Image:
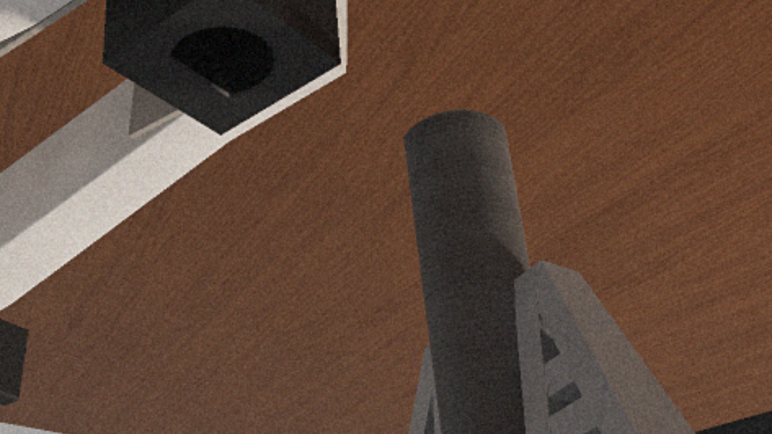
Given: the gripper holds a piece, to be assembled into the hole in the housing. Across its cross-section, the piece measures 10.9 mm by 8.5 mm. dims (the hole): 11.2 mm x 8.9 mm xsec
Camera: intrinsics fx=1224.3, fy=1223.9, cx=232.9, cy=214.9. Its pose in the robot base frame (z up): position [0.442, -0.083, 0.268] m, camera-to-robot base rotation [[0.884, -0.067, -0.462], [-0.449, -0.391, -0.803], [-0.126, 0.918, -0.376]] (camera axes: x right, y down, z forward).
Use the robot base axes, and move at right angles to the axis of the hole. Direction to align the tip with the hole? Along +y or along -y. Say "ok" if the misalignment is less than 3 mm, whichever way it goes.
+y
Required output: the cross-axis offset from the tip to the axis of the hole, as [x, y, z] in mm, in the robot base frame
[-20.6, 12.0, 3.1]
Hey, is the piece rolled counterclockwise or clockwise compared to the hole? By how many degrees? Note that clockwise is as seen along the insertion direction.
1 degree counterclockwise
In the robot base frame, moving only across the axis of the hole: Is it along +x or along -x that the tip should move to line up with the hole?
-x
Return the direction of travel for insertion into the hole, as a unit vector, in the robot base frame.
[-0.21, -0.11, -0.97]
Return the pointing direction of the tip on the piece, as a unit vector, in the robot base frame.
[-0.21, -0.06, -0.98]
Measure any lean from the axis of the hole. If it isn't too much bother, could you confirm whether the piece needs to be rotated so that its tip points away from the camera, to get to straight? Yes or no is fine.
Yes
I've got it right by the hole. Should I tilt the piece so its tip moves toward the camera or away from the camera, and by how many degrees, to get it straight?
Tip away from the camera, 3°
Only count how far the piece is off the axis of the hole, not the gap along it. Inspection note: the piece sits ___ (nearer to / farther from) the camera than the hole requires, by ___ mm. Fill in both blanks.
Farther from, 4.1 mm
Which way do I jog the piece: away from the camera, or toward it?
toward
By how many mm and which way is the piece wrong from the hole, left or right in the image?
23.7 mm right
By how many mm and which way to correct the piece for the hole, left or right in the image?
23.7 mm left
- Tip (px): (452, 136)
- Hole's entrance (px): (222, 63)
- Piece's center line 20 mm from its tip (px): (478, 307)
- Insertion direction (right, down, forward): [-0.01, -0.84, 0.55]
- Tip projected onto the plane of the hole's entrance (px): (443, 68)
